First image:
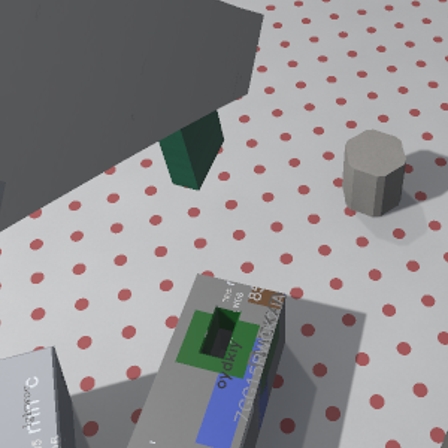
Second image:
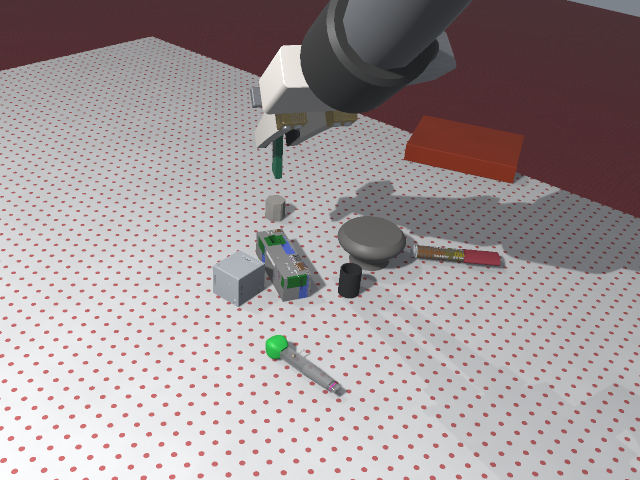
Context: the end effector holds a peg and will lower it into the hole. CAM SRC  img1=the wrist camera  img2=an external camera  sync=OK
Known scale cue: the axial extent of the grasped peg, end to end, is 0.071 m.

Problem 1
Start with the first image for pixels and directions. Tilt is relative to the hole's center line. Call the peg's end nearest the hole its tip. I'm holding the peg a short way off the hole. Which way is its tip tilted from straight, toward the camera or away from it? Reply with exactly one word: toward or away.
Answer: away
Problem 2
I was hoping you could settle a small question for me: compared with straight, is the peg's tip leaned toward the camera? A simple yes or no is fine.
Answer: No
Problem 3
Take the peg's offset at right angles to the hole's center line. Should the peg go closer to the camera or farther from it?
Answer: Farther
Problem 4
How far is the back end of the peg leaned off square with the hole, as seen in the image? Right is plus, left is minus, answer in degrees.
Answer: -7°
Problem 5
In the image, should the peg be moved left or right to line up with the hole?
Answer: Right
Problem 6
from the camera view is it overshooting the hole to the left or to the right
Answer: to the left
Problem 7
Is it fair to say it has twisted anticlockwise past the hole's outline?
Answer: No
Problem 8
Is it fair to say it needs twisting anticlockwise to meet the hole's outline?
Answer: Yes
